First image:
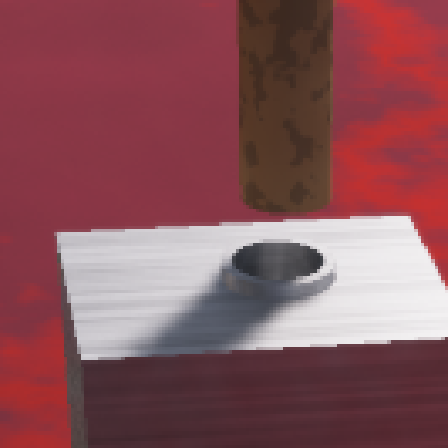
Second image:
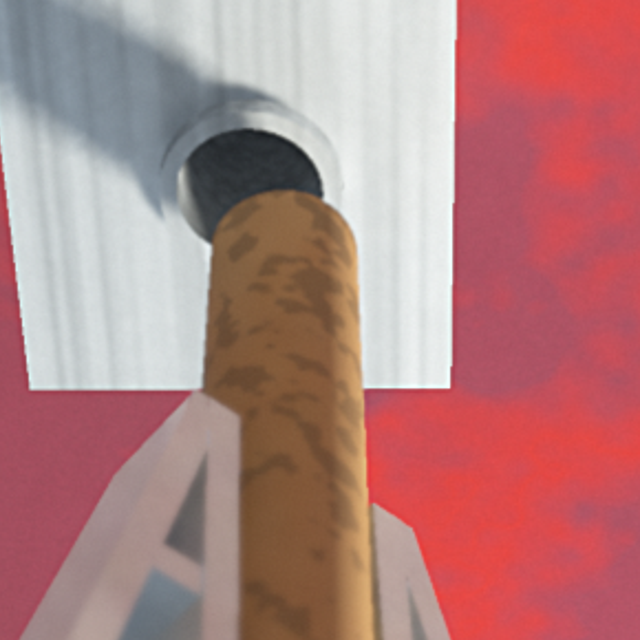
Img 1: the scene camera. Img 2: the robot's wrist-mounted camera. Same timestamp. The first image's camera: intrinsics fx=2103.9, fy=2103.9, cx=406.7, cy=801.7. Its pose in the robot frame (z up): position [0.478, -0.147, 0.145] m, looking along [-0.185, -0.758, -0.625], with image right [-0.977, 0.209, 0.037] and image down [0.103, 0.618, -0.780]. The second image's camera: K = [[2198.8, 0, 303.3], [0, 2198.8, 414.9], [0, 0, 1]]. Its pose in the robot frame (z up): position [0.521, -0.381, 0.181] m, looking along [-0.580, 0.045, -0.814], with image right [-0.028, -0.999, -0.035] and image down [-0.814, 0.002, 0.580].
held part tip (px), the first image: [285, 197]
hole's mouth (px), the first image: [278, 260]
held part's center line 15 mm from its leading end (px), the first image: [286, 63]
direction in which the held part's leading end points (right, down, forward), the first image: [-0.04, 0.80, 0.60]
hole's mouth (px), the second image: [250, 193]
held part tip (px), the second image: [284, 254]
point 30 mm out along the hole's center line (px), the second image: [223, 439]
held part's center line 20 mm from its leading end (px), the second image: [281, 423]
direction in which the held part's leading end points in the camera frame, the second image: [0.00, -0.59, 0.81]
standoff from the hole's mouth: 6 mm
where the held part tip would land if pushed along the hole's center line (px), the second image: [287, 209]
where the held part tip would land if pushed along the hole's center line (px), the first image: [285, 249]
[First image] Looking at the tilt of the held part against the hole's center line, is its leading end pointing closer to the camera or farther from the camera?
closer
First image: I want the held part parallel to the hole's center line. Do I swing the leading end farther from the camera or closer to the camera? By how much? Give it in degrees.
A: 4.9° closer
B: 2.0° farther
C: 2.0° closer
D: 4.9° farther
B
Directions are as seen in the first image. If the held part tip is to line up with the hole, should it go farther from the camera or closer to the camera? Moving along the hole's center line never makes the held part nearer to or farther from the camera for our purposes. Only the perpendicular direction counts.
closer
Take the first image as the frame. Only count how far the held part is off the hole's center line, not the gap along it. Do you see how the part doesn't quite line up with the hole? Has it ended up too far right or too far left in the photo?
It's ended up too far right.
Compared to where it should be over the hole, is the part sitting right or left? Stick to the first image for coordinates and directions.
right
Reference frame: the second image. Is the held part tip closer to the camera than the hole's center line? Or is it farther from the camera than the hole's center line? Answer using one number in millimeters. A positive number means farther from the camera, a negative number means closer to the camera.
1
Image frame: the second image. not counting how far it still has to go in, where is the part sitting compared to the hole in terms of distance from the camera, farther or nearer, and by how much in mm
farther, 1 mm
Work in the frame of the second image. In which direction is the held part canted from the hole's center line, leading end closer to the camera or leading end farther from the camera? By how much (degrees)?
0.1° closer
